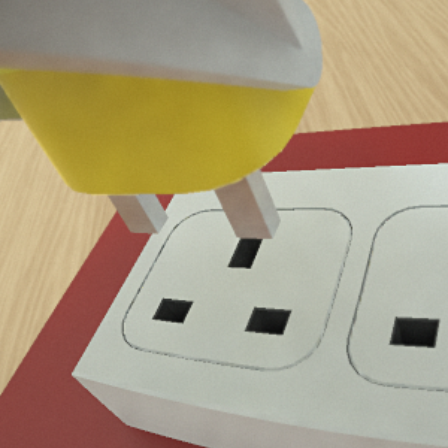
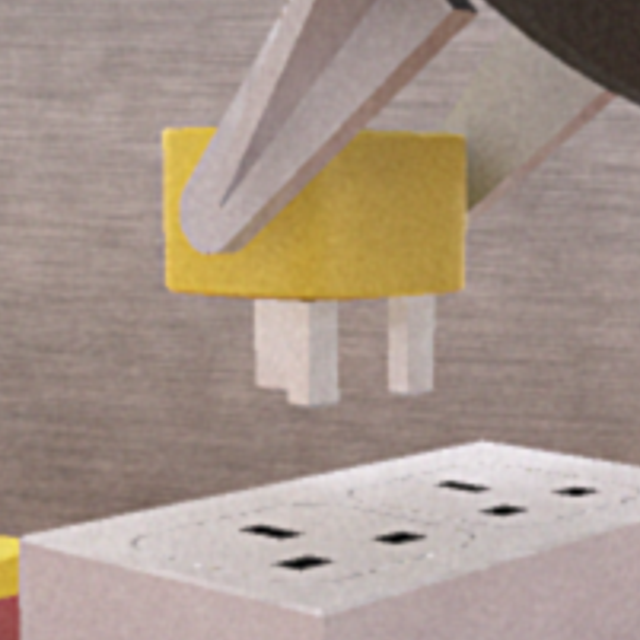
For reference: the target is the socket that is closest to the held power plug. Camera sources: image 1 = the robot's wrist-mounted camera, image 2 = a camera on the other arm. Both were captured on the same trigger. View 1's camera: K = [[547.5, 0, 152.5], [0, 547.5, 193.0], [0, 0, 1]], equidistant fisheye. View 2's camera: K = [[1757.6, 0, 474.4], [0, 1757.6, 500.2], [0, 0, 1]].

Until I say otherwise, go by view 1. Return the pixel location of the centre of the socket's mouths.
[234, 278]
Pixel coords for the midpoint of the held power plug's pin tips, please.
[223, 191]
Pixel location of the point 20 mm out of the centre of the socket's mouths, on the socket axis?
[195, 210]
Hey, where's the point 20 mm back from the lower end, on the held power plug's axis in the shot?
[178, 99]
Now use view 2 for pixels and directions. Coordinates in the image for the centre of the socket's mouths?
[306, 539]
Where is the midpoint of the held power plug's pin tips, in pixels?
[317, 393]
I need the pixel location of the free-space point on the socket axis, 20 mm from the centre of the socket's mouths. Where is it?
[308, 411]
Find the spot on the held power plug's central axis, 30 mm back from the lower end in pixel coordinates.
[317, 196]
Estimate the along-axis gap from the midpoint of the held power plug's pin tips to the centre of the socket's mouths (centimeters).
2.2 cm
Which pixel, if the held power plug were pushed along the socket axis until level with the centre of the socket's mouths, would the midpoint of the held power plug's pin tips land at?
[316, 530]
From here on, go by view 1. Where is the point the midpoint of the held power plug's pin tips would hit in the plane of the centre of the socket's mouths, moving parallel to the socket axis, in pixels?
[262, 268]
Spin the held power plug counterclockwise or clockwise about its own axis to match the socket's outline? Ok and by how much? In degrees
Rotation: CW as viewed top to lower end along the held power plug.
Counterclockwise, 1 degree
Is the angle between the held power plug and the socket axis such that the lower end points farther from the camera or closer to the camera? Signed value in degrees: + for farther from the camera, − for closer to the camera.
-1
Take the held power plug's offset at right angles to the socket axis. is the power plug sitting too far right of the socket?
yes
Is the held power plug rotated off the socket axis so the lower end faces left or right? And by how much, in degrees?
Left, 2 degrees
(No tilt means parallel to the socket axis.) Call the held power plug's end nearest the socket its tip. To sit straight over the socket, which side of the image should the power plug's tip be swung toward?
Right
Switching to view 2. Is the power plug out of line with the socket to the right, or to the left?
right
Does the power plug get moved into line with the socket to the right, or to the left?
left
